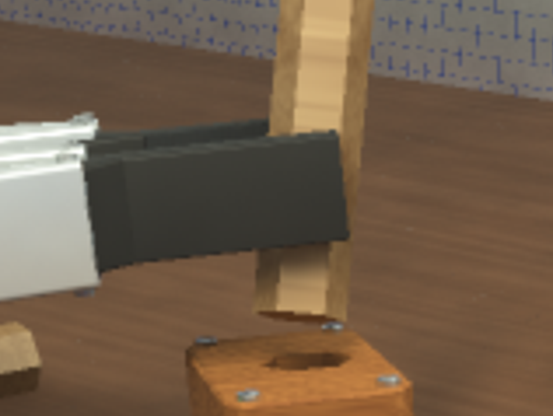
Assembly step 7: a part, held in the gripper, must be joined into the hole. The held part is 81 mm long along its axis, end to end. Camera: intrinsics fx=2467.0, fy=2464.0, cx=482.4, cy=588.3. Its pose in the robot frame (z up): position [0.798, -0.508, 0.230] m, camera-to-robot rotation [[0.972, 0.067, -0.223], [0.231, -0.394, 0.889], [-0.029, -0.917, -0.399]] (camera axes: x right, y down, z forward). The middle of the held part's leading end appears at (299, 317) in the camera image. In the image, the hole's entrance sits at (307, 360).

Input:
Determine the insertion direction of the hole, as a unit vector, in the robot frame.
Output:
[0.05, -0.10, -0.99]

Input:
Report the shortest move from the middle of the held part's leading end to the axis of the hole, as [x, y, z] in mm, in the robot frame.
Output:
[0.9, 0.7, 0.0]

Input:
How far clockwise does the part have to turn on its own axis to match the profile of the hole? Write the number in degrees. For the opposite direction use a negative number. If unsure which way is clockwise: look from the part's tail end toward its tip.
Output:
-9

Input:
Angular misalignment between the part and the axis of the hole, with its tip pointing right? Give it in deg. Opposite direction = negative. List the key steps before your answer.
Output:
Tip at (299, 317)
50 mm back along its center line: (319, 96)
If it were straight, that would be at (281, 91)
The difference has a component of 37.8 px right
At about 4.53 px/mm, that's 37.8 / 4.53 = 8.3 mm
Its tail end leans asin(8.3 / 50) = 10° that way, so its tip points left
=> -10

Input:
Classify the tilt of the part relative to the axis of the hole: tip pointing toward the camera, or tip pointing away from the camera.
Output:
toward

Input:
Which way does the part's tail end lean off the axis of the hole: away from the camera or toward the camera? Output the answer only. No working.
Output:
away
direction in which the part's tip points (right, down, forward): [-0.09, 1.00, -0.01]

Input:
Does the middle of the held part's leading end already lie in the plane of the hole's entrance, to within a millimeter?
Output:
no
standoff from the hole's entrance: 10.0 mm
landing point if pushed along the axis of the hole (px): (302, 361)
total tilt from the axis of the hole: 20°
